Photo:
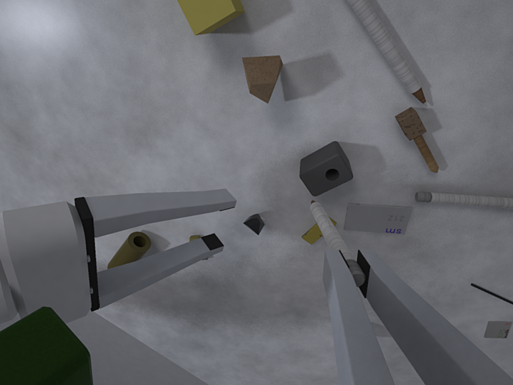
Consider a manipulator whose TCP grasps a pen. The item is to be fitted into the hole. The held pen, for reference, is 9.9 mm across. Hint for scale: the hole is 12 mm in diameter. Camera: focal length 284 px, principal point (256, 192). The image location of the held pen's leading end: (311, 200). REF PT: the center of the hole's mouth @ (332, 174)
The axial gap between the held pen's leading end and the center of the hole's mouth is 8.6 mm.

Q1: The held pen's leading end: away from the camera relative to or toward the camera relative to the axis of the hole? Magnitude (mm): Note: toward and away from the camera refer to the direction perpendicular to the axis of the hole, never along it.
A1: Away, 19.6 mm
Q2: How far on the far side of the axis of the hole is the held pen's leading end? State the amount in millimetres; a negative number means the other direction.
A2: +19.6
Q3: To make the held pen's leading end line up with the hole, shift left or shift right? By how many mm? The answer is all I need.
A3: Right, 19.7 mm
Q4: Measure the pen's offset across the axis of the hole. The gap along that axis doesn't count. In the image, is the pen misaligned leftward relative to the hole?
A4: Yes
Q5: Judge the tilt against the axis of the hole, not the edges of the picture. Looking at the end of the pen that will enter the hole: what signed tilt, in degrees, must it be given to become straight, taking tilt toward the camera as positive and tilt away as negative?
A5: 11°
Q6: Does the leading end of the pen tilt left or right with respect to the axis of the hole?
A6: Left
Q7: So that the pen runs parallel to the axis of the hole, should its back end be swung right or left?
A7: Left
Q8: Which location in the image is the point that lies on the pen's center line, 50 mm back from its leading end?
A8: (324, 223)
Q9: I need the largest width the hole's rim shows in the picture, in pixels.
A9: 14 px
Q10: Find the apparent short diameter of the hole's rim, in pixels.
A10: 12 px
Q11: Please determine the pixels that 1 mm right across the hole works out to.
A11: 1.2
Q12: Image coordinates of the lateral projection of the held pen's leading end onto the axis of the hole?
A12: (332, 179)
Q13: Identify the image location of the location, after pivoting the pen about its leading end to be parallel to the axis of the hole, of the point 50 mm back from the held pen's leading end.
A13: (312, 235)
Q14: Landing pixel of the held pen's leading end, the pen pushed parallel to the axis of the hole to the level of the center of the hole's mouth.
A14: (311, 195)
